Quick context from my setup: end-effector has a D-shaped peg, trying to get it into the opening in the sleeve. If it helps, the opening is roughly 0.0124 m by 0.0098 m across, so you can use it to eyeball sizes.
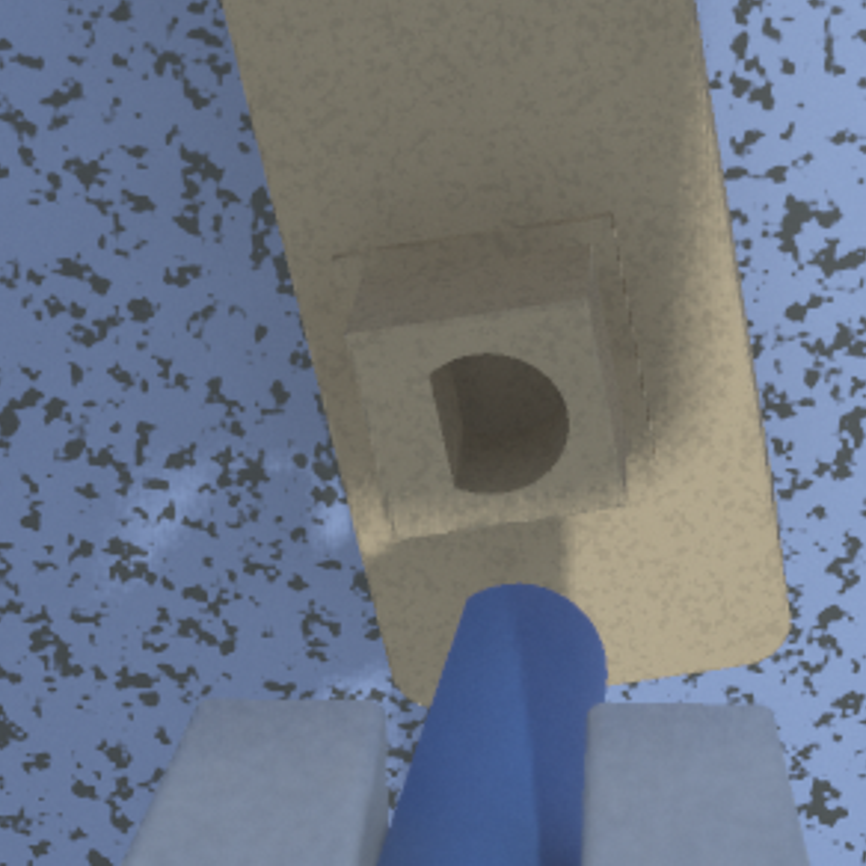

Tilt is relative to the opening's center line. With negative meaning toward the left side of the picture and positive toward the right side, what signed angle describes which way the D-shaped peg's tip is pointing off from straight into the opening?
+3.2°

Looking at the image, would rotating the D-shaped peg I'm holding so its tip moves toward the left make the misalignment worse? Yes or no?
No

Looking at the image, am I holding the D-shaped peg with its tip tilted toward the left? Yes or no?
No

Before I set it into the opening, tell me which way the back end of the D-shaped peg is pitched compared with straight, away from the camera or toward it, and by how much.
Toward the camera by 17.5°

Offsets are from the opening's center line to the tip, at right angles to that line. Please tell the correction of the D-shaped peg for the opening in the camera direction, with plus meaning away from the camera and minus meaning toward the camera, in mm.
-4 mm

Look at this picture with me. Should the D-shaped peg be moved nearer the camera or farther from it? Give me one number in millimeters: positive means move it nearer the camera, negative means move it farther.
+4 mm

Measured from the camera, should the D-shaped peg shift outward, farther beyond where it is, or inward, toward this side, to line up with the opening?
Inward

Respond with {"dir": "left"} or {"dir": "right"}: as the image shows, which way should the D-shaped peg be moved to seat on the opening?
{"dir": "left"}

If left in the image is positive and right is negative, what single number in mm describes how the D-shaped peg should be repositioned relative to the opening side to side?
+4 mm

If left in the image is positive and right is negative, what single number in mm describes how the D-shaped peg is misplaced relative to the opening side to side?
-4 mm

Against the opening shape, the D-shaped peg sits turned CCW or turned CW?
CW
